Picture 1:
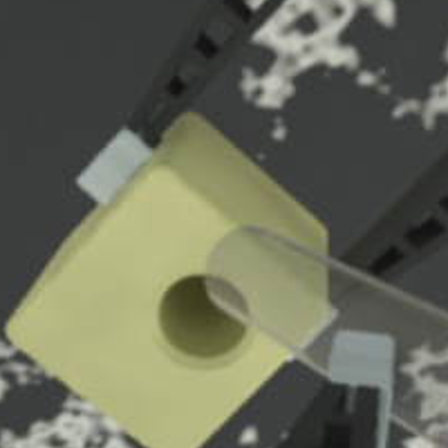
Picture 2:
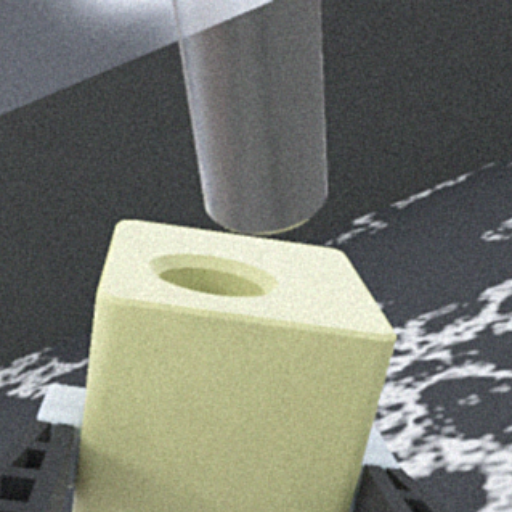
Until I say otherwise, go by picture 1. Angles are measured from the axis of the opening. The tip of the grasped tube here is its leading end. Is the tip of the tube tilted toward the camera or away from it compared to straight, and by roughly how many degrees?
Away from the camera, 11°
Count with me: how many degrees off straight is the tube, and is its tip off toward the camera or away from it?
11 degrees, away from the camera.
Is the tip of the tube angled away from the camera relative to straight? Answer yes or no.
yes
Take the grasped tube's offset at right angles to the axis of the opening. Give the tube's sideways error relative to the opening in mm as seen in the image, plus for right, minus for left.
+5.8 mm
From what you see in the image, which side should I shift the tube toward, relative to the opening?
The left
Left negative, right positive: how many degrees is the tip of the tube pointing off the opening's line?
-25°
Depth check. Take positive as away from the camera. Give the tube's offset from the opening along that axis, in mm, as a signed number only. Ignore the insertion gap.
-19.1
